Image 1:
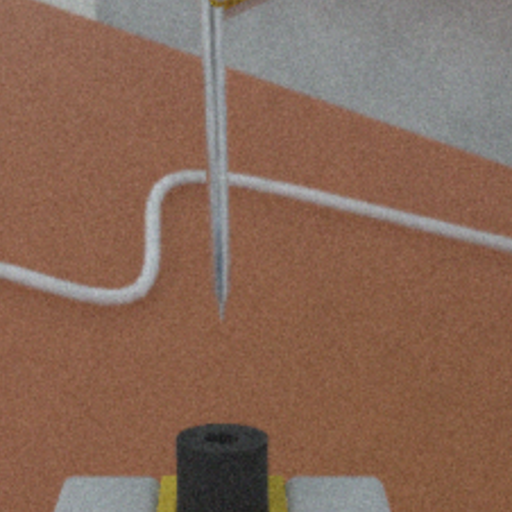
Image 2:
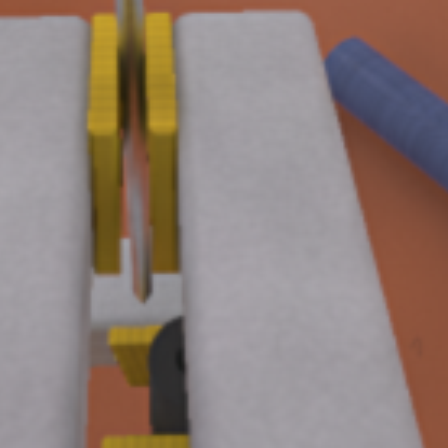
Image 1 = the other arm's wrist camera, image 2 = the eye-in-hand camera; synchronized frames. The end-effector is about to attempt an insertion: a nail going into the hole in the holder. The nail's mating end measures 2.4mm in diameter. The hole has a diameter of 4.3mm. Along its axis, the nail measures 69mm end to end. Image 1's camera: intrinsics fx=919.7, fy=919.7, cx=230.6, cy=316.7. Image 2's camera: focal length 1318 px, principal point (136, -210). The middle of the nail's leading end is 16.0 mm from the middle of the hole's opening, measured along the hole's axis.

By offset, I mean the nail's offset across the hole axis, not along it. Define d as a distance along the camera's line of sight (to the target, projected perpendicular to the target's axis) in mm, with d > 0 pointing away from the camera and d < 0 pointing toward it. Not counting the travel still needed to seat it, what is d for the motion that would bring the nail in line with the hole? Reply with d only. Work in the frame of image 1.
6
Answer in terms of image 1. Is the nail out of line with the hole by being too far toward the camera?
Yes
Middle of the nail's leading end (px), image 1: (222, 319)
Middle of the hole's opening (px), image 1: (222, 437)
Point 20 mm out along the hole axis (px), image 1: (221, 277)
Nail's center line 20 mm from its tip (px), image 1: (216, 141)
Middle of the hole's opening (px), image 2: (195, 359)
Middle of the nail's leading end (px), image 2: (143, 302)
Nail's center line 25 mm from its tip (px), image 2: (138, 189)
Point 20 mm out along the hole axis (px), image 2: (197, 288)
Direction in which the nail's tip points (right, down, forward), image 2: [0.03, 0.73, 0.68]
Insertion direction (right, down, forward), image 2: [0.02, 0.71, 0.71]
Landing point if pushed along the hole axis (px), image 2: (145, 358)
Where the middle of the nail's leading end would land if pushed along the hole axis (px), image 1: (222, 453)
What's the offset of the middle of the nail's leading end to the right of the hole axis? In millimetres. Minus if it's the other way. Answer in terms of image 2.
-6
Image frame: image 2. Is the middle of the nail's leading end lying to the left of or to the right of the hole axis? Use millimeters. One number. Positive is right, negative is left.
-6
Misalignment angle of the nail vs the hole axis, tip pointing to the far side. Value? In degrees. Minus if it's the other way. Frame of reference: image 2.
-1.8
